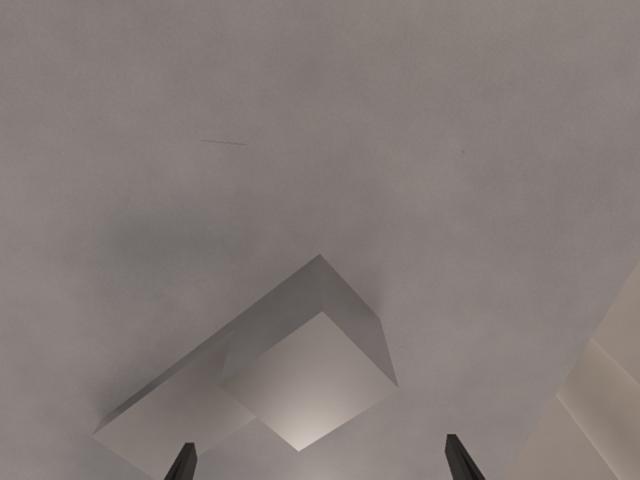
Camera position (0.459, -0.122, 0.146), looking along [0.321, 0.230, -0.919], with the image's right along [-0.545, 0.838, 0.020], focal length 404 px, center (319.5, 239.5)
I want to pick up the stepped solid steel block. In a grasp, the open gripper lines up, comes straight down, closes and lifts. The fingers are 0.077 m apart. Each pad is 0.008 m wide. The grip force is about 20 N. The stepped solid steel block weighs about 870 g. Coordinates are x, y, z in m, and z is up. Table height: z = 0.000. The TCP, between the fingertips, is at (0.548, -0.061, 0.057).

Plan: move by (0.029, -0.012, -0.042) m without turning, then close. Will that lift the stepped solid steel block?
No
